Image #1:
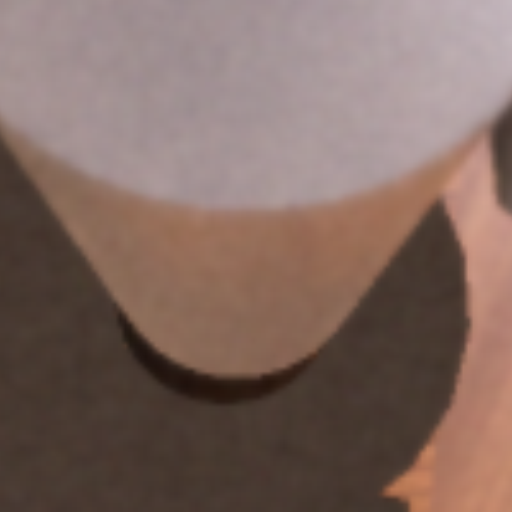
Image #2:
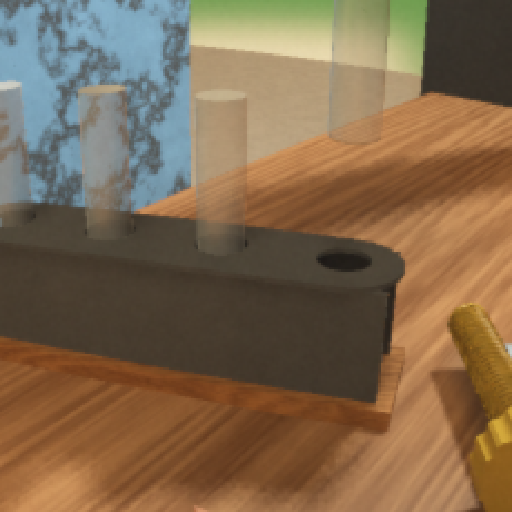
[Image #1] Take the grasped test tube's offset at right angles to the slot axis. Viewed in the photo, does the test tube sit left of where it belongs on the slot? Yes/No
No
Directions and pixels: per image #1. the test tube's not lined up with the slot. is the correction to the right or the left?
to the left
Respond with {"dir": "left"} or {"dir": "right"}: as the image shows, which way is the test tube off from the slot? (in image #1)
{"dir": "right"}
